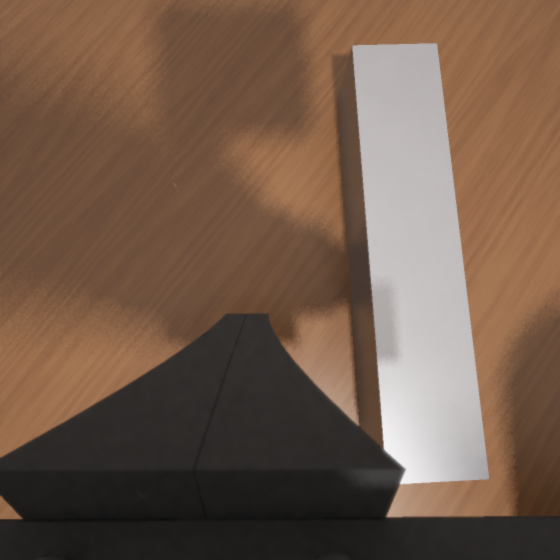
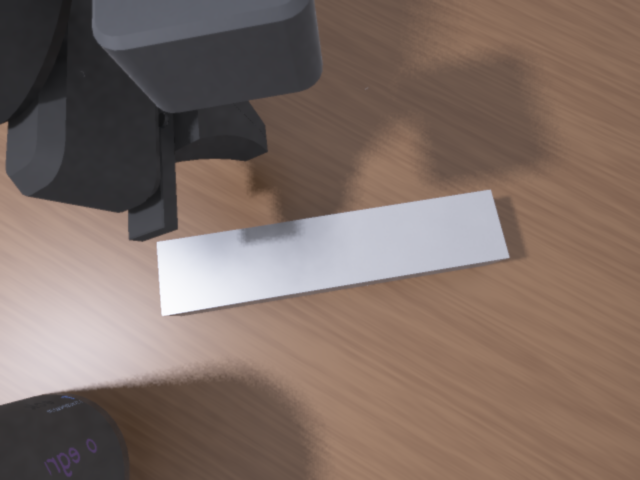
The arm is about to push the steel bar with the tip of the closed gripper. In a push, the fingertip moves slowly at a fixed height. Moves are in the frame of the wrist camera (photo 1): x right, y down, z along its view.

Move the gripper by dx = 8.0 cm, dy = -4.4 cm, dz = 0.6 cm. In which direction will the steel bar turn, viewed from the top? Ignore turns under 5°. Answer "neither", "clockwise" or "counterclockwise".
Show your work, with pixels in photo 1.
The push goes from (248, 328) to (463, 209).
In photo 1, it goes mostly right.
The center of mass is at (398, 250). Projected to the push's height, it's at (406, 246).
The push's line passes through the center of mass.
Pushing right, through the center of mass, slides it with almost no turn.
Answer: neither
